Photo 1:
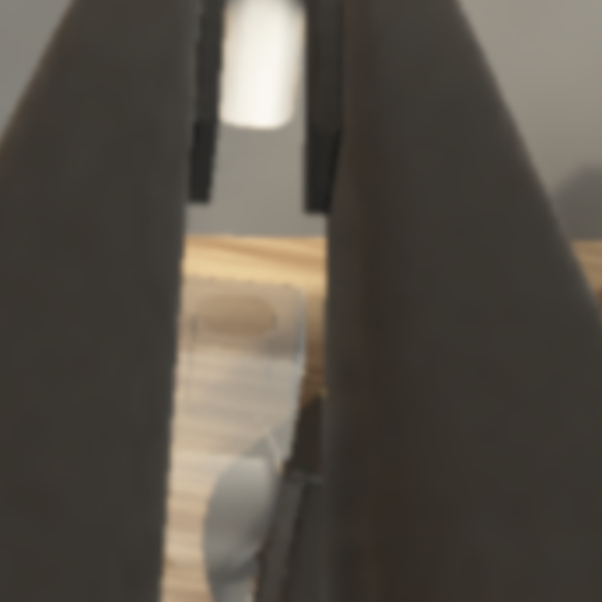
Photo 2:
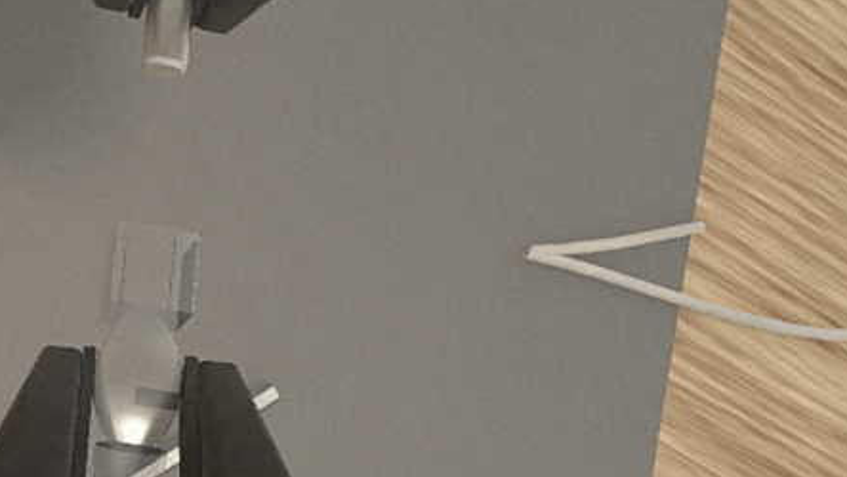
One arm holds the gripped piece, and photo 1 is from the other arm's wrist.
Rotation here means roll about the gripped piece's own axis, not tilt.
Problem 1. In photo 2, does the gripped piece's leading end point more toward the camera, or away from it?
away

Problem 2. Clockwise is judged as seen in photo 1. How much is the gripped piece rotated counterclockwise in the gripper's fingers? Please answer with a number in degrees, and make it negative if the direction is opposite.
10
